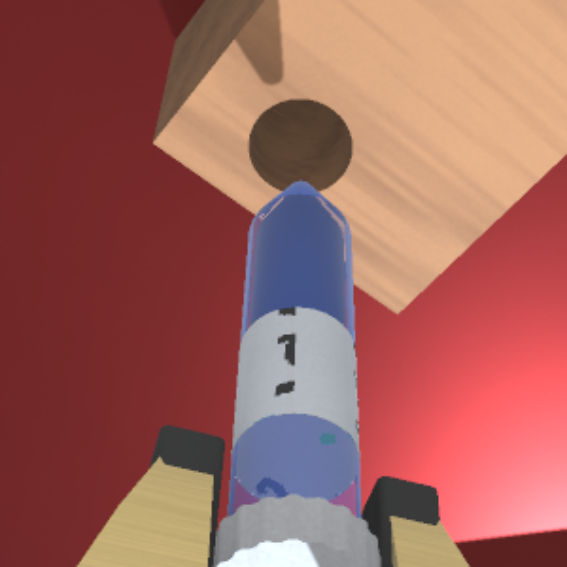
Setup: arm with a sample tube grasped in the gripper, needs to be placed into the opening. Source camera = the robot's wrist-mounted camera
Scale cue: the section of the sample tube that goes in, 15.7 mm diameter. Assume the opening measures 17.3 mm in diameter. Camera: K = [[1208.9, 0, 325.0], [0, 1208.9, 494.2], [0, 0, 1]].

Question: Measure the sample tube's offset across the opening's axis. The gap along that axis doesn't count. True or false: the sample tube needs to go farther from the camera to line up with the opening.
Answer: False
